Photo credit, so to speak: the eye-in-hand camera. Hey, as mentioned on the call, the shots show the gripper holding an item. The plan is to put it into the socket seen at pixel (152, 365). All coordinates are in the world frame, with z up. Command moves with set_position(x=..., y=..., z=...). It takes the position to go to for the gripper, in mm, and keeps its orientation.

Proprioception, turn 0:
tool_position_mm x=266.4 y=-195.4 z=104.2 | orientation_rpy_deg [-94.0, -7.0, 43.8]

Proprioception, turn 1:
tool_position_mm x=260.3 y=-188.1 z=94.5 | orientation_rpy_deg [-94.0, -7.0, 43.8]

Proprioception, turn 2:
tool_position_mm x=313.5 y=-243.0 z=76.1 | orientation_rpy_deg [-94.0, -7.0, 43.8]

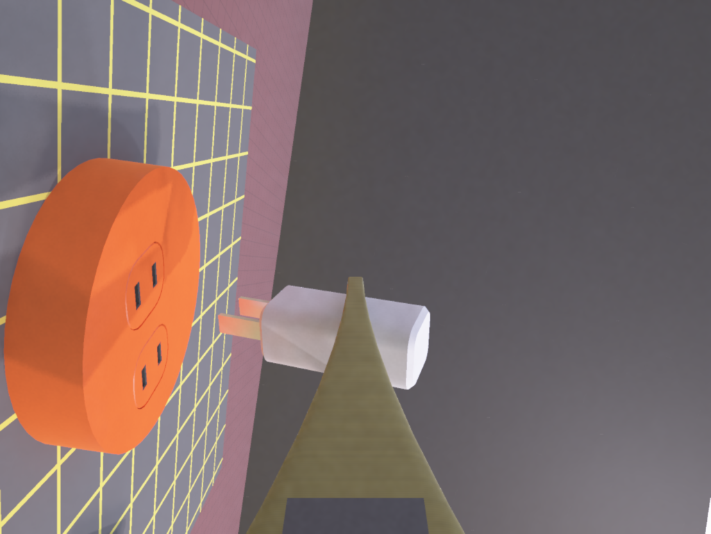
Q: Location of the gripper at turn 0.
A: x=266.4 y=-195.4 z=104.2

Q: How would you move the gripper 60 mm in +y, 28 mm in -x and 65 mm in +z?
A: set_position(x=285.5, y=-183.0, z=141.1)
